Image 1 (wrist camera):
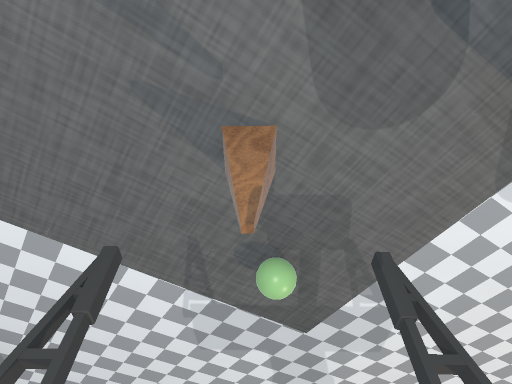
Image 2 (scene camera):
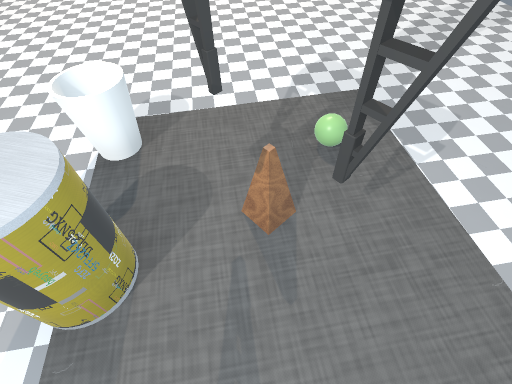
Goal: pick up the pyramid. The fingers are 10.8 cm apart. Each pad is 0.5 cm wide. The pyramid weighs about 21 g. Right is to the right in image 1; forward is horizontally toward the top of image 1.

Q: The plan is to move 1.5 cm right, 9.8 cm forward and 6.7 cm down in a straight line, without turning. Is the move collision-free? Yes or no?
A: Yes
